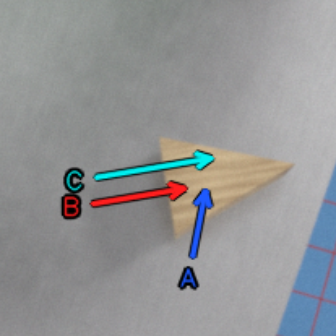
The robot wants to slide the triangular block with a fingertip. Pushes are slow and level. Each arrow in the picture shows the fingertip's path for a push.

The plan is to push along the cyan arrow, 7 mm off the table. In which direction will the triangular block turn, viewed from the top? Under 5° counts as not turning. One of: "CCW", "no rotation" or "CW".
CW
